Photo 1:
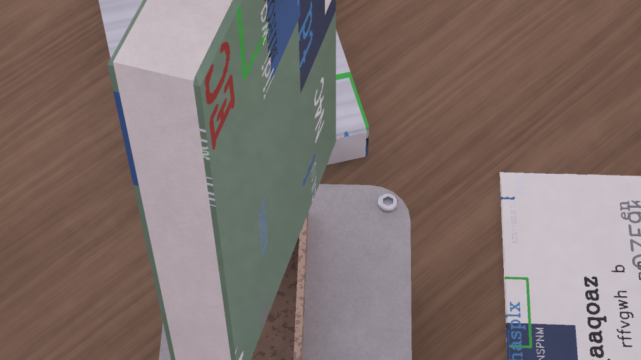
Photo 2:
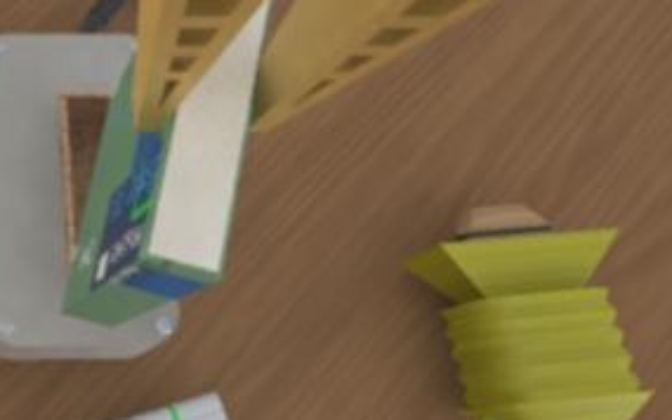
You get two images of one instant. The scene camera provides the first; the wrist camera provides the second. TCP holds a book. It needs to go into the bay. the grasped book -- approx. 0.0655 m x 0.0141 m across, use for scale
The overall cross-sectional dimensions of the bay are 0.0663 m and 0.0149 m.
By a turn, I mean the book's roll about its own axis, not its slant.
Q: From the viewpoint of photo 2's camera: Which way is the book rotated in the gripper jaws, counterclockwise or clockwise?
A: Clockwise
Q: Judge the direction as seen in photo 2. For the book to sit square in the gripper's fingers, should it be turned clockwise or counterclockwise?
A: Counterclockwise
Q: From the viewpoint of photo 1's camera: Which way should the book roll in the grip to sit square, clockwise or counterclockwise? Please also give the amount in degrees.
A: Counterclockwise, 16°
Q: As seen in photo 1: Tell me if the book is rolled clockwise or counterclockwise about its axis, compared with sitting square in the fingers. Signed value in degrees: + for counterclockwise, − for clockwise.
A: -16
